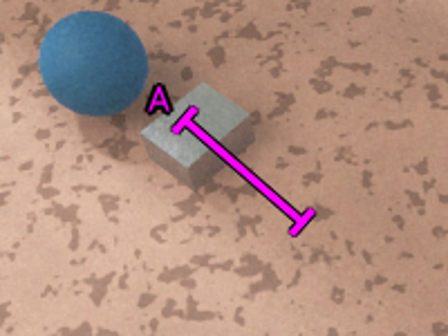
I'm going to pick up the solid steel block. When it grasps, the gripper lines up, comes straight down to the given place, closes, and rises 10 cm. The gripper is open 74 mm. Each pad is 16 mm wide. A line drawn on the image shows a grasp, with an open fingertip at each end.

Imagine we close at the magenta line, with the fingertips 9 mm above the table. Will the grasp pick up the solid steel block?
No.
